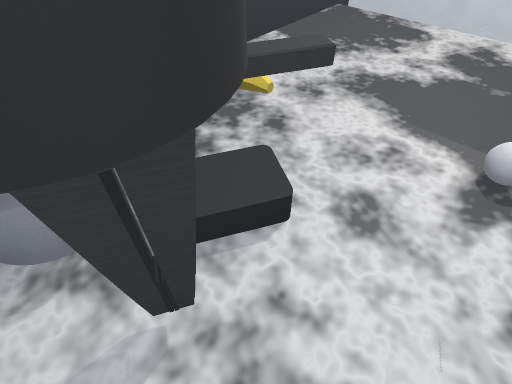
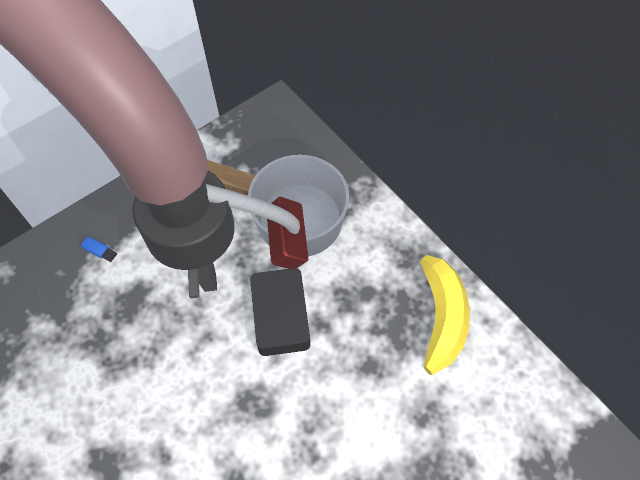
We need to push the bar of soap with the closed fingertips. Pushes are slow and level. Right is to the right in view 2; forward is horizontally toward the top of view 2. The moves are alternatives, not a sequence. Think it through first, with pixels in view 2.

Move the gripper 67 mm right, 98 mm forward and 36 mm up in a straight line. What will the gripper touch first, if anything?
Path of the gripper's tip: [210, 283] to [274, 186]
Height above the table: 18 mm to 54 mm
After 70 mm, a finger hits the pan at [250, 213].
Answer: The pan

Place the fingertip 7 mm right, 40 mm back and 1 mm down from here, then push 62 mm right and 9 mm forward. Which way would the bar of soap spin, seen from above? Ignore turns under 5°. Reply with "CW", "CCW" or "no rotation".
Center of mass: [280, 311]
Path: [214, 318] to [275, 310]
The line of the push goes through the center of mass.
That leaves almost no lever to turn it.
Answer: no rotation

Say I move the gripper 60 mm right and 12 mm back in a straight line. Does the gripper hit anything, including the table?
Path of the gripper's tip: [210, 283] to [266, 293]
Height above the table: 18 mm to 18 mm
After 39 mm, a finger hits the bar of soap at [252, 295].
Answer: Yes

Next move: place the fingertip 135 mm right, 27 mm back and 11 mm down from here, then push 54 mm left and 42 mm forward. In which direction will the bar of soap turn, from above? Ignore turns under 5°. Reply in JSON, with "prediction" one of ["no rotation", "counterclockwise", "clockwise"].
Center of mass: [280, 311]
Path: [337, 310] to [287, 274]
Looking along the push, its line passes 39 mm right of the center of mass.
Pushing on the right turns it counterclockwise.
Answer: {"prediction": "counterclockwise"}

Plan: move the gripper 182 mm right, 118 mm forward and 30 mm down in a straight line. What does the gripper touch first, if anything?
Path of the gripper's tip: [210, 283] to [375, 201]
Height above the table: 18 mm to -12 mm
After 60 mm, a finger hits the pan at [261, 227].
Answer: The pan

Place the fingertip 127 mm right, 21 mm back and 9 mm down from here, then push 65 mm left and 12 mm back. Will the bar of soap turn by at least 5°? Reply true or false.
Center of mass: [280, 311]
Path: [330, 303] to [269, 314]
The line of the push goes through the center of mass.
That leaves almost no lever to turn it.
Answer: false

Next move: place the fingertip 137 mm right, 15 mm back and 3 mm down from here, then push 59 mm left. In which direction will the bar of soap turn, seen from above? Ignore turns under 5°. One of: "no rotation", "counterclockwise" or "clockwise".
Center of mass: [280, 311]
Path: [340, 296] to [283, 297]
Looking along the push, its line passes 15 mm right of the center of mass.
Pushing on the right turns it counterclockwise.
Answer: counterclockwise
